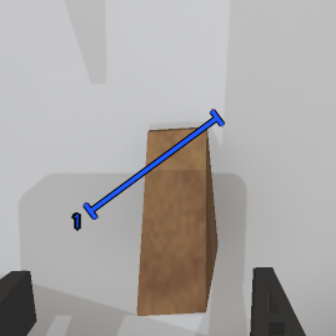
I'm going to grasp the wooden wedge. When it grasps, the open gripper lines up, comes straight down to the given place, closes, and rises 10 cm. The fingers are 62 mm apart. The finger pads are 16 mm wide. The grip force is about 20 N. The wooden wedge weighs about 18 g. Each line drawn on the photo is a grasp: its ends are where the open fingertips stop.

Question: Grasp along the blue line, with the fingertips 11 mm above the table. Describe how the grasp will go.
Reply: It slips out of the fingers as they lift.
